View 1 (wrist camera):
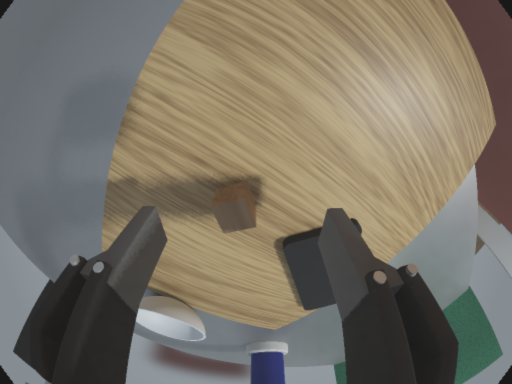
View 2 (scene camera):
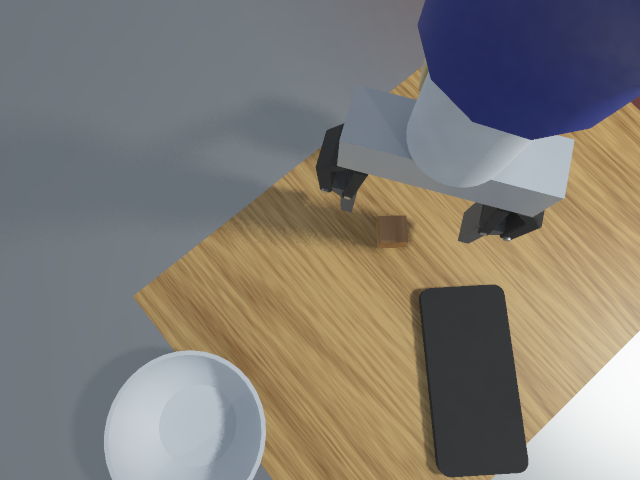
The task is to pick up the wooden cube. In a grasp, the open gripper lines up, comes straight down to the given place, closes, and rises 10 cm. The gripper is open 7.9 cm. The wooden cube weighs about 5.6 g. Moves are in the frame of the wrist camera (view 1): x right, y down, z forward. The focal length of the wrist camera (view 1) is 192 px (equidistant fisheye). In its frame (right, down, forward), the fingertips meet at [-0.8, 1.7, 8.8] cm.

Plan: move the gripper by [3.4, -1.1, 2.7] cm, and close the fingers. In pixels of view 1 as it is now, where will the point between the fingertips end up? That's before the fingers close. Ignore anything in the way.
[298, 202]

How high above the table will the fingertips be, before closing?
1.2 cm

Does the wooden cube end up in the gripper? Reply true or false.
false
